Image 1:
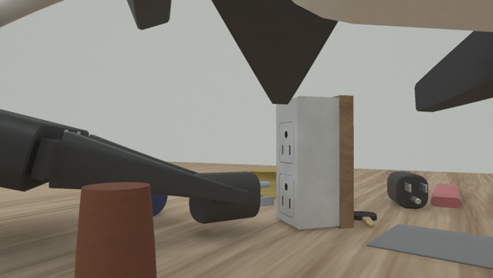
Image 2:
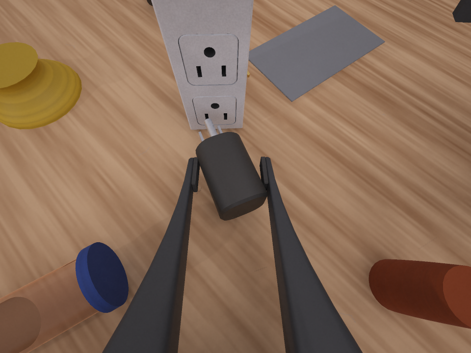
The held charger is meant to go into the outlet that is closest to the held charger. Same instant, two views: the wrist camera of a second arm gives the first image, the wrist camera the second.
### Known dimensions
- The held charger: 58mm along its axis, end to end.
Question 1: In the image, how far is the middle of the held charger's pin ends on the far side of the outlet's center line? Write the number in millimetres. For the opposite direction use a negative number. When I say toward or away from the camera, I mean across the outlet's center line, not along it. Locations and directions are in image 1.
+4

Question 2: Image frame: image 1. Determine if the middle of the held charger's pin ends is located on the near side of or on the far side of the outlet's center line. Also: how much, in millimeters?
4 mm to the far side

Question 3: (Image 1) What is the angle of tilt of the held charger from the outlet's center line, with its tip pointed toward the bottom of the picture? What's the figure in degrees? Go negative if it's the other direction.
-2

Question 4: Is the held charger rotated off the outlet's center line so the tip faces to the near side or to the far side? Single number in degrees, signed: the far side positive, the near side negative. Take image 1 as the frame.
+19

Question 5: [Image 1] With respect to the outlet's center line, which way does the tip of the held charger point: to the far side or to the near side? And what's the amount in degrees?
19° to the far side

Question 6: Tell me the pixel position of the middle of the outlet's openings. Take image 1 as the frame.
[286, 194]

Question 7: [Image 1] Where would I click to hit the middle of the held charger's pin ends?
[268, 192]

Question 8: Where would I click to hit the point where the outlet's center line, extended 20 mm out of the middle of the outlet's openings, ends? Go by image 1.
[260, 196]

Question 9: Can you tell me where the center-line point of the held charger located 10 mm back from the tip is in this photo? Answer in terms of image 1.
[257, 193]

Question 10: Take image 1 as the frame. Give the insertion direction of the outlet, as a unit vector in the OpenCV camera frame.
[0.95, 0.00, 0.30]

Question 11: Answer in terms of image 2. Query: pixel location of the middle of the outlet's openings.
[215, 111]

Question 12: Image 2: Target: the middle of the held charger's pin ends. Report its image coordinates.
[208, 126]

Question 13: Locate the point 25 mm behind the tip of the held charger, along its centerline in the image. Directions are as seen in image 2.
[222, 159]

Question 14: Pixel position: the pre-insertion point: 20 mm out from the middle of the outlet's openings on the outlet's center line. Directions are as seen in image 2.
[216, 138]

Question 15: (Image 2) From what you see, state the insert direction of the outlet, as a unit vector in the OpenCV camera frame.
[-0.05, -0.93, 0.36]

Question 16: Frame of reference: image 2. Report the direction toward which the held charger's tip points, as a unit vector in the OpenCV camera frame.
[-0.38, -0.86, 0.35]

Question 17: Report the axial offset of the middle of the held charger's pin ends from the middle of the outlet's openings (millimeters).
12

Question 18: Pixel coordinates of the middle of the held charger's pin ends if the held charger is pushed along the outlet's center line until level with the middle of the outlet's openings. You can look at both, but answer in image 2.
[208, 110]

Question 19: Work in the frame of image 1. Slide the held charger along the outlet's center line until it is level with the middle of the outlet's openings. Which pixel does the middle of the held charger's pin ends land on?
[283, 191]

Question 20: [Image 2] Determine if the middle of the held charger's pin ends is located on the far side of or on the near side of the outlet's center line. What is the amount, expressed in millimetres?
1 mm to the near side

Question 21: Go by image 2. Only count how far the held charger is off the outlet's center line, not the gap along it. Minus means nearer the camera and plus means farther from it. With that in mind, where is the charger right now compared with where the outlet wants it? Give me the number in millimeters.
-1 mm

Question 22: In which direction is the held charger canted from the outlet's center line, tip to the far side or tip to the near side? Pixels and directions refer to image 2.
Far side

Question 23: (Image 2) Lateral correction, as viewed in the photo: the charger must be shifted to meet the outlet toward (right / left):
Right
